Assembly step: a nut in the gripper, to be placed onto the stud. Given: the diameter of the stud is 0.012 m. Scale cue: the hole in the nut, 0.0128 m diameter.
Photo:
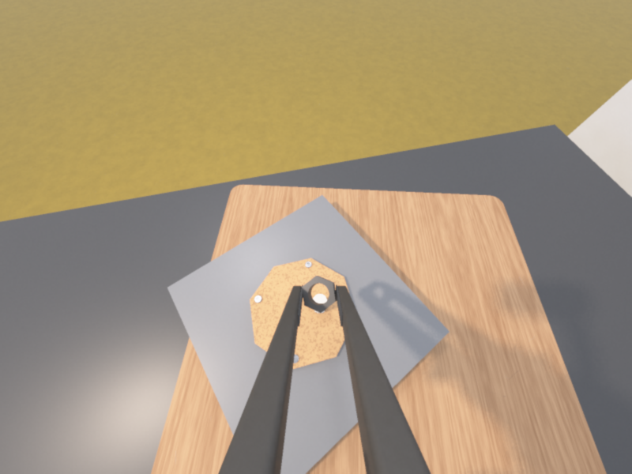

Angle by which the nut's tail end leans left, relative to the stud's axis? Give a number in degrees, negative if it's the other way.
10
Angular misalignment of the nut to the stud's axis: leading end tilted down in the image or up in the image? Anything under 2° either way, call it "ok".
Up
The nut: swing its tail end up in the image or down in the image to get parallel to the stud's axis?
Up
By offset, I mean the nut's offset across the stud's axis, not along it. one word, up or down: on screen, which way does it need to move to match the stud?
up
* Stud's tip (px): (319, 300)
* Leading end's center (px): (321, 293)
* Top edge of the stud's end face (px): (319, 293)
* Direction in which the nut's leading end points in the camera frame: [0.18, 0.18, 0.97]
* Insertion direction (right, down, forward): [0.00, 0.46, 0.89]
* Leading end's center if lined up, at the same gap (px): (320, 288)
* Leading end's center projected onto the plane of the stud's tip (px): (320, 305)
